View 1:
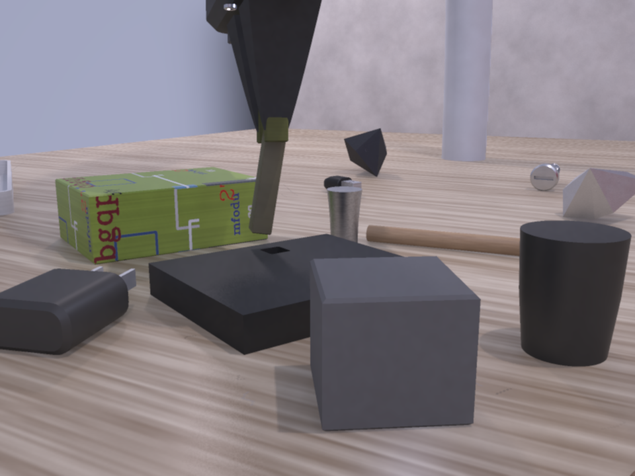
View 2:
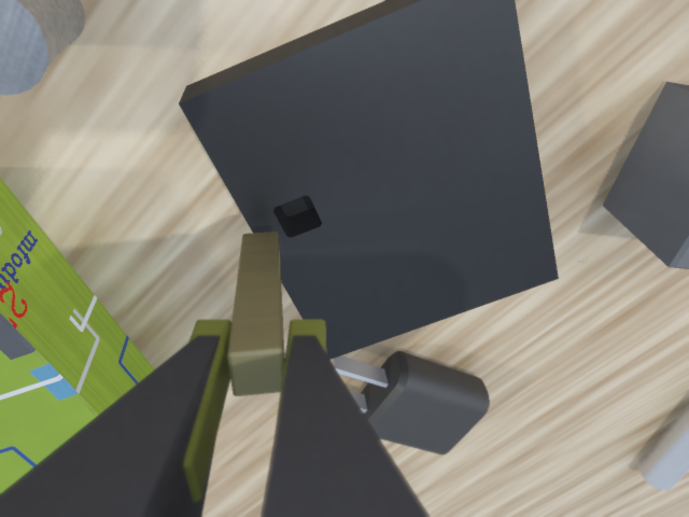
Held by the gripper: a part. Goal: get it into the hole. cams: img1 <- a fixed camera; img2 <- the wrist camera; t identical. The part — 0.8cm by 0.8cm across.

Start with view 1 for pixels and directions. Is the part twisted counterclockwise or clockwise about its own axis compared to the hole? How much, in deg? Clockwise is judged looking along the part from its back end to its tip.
clockwise, 21 degrees

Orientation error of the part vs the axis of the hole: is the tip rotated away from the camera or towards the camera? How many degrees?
towards, 1 degree

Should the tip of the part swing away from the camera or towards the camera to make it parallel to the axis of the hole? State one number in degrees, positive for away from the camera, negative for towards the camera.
1

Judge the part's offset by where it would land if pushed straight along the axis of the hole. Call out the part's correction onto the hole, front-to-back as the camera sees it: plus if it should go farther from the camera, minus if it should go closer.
-7.7 mm

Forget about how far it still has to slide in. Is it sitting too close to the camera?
No

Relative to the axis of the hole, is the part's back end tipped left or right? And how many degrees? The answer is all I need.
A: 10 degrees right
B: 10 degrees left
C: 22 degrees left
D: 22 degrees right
A

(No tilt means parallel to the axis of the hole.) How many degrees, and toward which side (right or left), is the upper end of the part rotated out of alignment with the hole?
10° to the right

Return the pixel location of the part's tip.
(259, 232)

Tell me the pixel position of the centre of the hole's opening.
(275, 250)

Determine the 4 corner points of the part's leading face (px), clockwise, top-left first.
(249, 229), (266, 231), (270, 235), (252, 233)

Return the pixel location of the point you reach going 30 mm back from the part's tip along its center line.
(271, 157)

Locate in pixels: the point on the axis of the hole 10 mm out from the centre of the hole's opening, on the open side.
(274, 225)

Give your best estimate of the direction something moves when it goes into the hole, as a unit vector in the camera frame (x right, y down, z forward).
[0.00, 0.97, 0.23]

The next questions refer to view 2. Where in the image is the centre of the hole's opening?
(297, 217)

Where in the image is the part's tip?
(261, 248)

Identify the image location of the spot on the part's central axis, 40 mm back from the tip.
(258, 349)

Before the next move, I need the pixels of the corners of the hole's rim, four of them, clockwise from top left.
(271, 208), (308, 194), (323, 225), (288, 238)

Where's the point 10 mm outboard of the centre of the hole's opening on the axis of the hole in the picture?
(299, 240)

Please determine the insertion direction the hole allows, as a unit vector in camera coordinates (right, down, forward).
[-0.12, -0.57, 0.82]

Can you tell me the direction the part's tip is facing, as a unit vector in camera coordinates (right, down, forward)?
[-0.13, -0.42, 0.90]

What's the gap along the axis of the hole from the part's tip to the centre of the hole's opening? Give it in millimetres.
5.6 mm

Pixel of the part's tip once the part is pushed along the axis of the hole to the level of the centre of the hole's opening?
(261, 234)

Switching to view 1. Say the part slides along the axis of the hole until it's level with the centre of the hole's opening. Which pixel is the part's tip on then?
(260, 245)

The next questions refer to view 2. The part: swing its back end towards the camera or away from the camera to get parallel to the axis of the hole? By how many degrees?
away, 10 degrees
